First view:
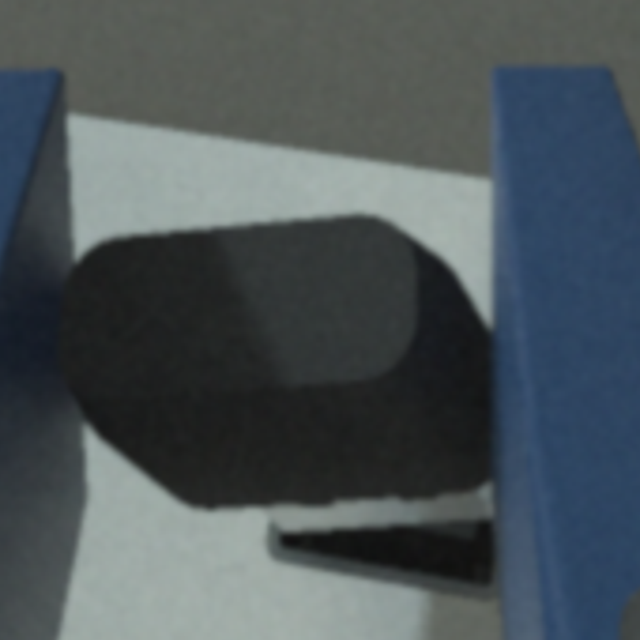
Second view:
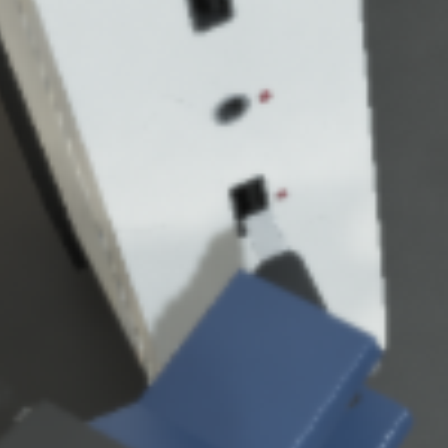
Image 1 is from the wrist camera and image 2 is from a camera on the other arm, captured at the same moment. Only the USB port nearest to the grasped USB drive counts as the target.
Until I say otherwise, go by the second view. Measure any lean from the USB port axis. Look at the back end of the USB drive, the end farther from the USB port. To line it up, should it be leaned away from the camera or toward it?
Away
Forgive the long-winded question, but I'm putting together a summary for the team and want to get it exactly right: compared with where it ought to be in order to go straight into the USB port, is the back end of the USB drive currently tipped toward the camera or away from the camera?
Toward
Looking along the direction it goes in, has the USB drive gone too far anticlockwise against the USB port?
Yes
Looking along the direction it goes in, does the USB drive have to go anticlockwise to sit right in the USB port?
No
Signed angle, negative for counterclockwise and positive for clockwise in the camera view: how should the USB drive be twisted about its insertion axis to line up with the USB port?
10°
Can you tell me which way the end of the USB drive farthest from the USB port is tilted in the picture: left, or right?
Left
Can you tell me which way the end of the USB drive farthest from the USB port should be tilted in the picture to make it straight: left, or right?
Right
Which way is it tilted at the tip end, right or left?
right
